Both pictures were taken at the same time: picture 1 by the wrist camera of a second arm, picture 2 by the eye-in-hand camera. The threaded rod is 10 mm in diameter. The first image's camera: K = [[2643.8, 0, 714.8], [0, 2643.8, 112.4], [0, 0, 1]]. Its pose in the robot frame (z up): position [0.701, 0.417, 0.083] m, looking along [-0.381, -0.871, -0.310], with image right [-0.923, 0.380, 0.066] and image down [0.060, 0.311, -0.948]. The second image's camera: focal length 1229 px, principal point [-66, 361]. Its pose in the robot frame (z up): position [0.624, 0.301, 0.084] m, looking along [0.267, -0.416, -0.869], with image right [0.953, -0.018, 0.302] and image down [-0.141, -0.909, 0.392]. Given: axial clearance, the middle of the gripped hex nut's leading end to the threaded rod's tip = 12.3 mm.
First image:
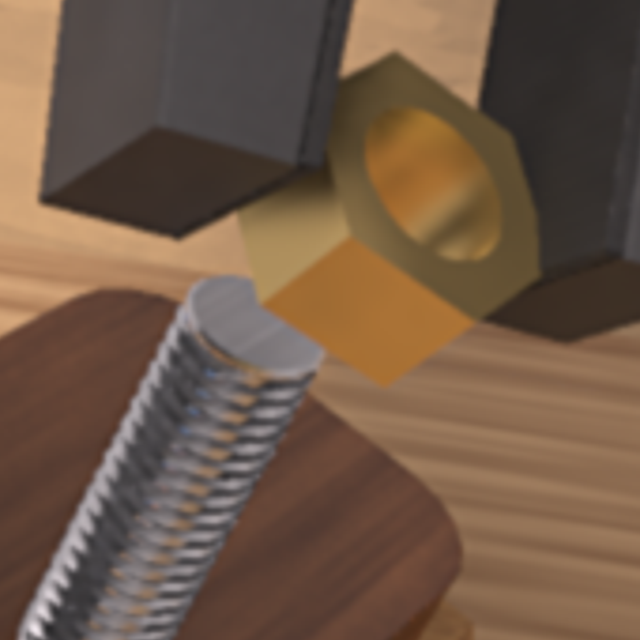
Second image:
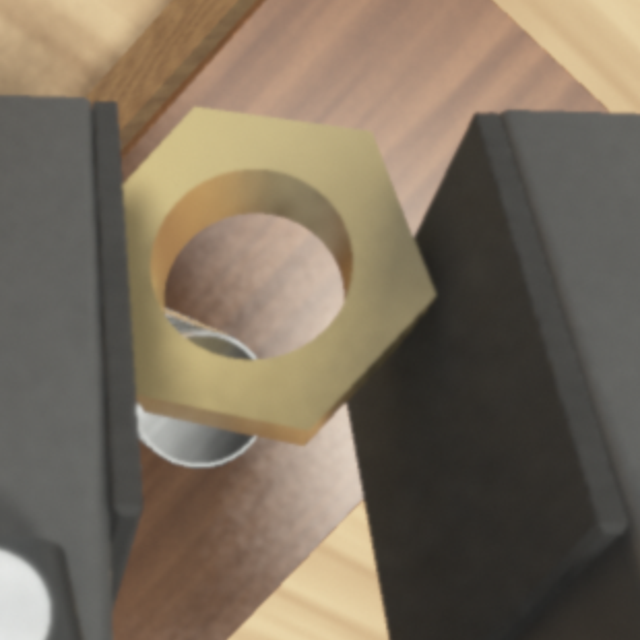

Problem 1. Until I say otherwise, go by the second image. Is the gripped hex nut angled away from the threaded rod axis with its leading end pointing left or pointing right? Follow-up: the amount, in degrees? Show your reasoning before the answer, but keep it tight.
Leading end at [252, 297]
10 mm back along its center line: [249, 256]
If it were straight, that would be at [297, 310]
The difference has a component of 46.4 px left
At about 19.71 px/mm, that's 46.4 / 19.71 = 2.4 mm
Its tail end leans asin(2.4 / 10) = 14° that way, so its leading end points right
=> Right, 14°

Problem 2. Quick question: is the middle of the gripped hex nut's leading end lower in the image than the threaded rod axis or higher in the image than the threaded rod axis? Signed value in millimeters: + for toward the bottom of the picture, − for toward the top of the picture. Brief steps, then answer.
Leading end at [252, 297], threaded rod at [201, 399]
Gap along the axis ≈ 12.3 mm
Pushed straight on, it lands at [211, 286]
Its miss has a component of 113.1 px toward the top of the picture
Scale that way ≈ 14.37 px/mm
Offset = 113.1 / 14.37 = 7.9 mm
=> -7.9

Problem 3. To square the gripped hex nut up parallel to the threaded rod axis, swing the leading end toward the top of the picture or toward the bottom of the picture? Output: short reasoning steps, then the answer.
Leading end at [252, 297]
10 mm back along its center line: [249, 256]
If it were straight, that would be at [297, 310]
The difference has a component of 53.1 px toward the top of the picture
At about 19.6 px/mm, that's 53.1 / 19.6 = 2.7 mm
Its tail end leans asin(2.7 / 10) = 16° that way, so its leading end points toward the bottom of the picture
=> Up

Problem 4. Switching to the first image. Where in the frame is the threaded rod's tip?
[258, 322]

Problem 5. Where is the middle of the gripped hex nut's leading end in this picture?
[343, 252]

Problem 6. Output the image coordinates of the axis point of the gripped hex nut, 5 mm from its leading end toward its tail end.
[396, 212]

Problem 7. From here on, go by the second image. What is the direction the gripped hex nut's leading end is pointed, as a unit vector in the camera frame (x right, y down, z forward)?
[0.26, 0.16, 0.95]

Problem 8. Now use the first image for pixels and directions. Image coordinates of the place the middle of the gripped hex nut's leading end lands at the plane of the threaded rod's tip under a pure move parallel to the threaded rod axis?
[264, 401]

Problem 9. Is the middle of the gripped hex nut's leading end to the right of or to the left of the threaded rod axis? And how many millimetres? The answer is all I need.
Right, 2.7 mm

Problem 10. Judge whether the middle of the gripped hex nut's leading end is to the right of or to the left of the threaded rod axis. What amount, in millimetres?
Right, 2.7 mm
